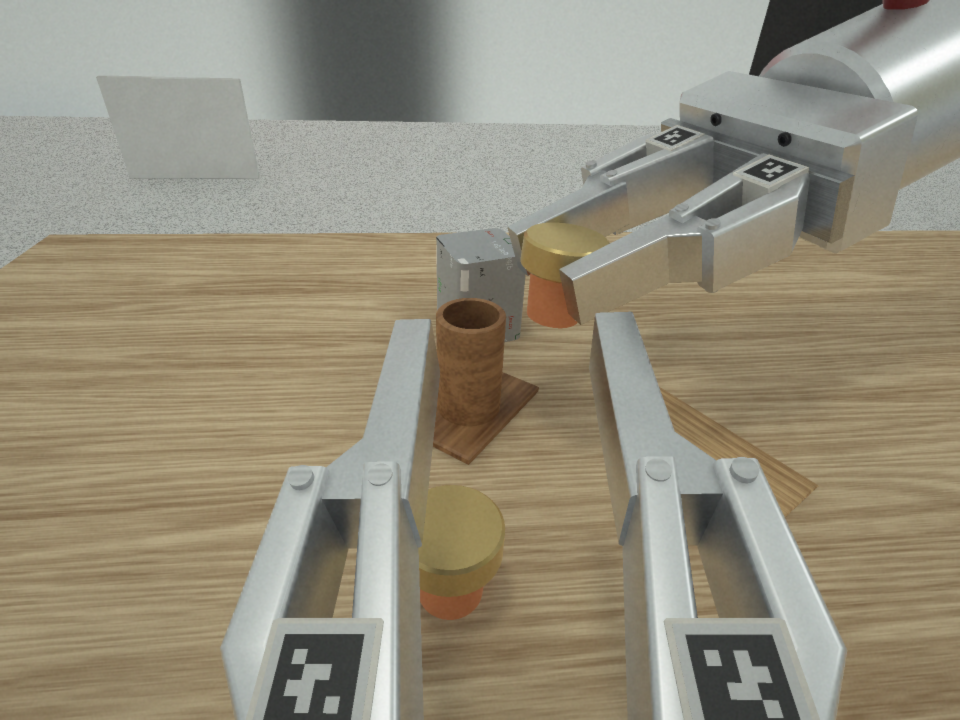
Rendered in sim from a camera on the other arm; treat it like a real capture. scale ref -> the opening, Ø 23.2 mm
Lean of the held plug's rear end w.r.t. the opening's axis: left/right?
right
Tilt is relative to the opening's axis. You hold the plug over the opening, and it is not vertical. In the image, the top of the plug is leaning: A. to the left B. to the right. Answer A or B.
B
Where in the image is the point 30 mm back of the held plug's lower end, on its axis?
(566, 244)
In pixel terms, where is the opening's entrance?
(471, 314)
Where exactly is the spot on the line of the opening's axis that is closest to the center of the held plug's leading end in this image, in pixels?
(471, 309)
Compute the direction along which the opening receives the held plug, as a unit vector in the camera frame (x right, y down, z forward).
[-0.03, 0.82, 0.57]
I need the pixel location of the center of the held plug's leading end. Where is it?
(552, 315)
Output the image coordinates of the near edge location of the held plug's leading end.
(553, 327)
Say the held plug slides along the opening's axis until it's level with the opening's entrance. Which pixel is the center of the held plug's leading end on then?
(552, 319)
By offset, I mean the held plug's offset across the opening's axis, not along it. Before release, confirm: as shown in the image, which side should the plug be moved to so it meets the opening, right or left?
Left
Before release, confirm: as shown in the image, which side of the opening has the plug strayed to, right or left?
Right
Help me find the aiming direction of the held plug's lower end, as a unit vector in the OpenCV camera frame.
[-0.09, 0.83, 0.55]
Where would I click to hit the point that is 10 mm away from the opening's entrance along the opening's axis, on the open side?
(471, 292)
